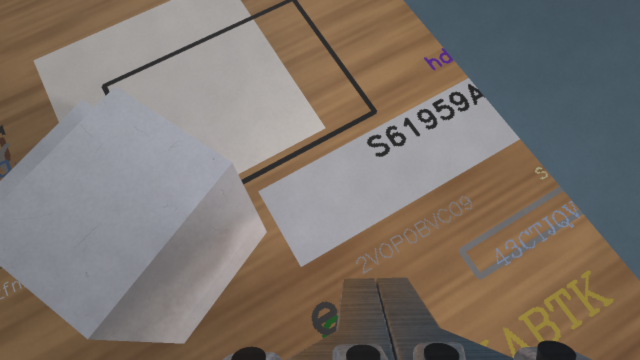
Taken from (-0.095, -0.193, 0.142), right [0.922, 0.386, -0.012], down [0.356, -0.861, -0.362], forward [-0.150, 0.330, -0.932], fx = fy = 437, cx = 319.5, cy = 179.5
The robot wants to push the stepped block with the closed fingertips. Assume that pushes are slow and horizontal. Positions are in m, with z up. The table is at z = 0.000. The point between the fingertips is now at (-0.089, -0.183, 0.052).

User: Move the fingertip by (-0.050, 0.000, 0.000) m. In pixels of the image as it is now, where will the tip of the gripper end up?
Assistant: (157, 217)

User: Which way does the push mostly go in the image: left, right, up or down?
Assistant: left

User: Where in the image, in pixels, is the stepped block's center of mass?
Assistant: (137, 220)

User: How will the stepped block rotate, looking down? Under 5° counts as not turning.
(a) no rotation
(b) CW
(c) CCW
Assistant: a

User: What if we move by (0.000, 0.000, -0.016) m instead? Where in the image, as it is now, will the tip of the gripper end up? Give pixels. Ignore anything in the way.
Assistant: (367, 318)

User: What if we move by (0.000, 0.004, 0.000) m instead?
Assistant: (381, 295)
